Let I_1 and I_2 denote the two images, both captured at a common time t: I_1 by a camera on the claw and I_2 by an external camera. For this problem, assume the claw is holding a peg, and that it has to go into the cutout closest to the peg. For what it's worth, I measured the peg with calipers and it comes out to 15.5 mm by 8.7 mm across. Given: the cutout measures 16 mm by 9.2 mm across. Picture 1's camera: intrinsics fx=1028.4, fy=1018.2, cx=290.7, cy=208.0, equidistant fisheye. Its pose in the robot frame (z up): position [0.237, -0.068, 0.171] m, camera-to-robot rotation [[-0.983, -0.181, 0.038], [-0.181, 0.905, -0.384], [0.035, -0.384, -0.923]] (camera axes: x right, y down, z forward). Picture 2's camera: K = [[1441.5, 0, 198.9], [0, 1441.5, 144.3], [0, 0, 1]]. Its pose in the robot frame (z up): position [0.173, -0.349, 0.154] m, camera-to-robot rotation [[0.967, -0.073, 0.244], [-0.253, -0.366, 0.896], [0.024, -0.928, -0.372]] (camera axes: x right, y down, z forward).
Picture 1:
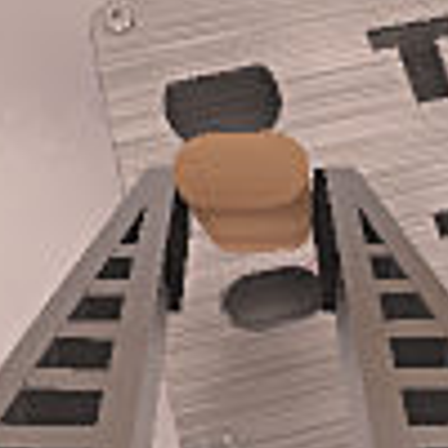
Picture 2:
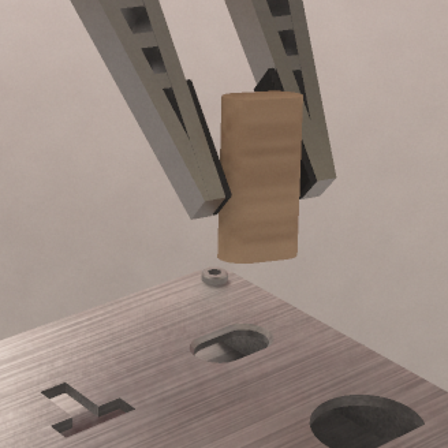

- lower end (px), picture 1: (260, 221)
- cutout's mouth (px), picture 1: (273, 294)
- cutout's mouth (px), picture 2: (231, 342)
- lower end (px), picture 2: (257, 255)
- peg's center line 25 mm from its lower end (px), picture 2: (261, 121)
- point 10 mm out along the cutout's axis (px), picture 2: (233, 296)
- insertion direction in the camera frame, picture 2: [-0.02, 0.93, 0.37]
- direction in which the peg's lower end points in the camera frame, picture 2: [-0.02, 0.98, 0.18]
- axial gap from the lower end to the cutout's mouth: 20.1 mm
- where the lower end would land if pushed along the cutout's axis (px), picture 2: (253, 351)
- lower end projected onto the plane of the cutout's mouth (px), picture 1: (259, 268)
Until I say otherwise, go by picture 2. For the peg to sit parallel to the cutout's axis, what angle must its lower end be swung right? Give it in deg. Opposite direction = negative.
-0.6
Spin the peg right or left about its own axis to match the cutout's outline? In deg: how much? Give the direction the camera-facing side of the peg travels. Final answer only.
right, 13.6°
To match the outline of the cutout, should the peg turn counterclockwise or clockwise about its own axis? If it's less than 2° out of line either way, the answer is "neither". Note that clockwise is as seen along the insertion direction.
counterclockwise
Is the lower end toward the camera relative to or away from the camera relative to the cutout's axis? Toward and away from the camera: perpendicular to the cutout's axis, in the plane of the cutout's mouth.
toward
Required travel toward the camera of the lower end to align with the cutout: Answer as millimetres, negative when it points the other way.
-2.8
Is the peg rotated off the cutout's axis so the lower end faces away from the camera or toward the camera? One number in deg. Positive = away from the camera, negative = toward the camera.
-11.2
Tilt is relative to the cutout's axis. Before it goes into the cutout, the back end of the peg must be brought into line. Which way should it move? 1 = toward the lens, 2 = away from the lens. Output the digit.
1
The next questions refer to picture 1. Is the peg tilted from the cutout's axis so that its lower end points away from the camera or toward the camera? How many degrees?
away, 10.4°
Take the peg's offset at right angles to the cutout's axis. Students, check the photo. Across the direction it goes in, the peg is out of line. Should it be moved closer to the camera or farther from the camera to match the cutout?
Closer
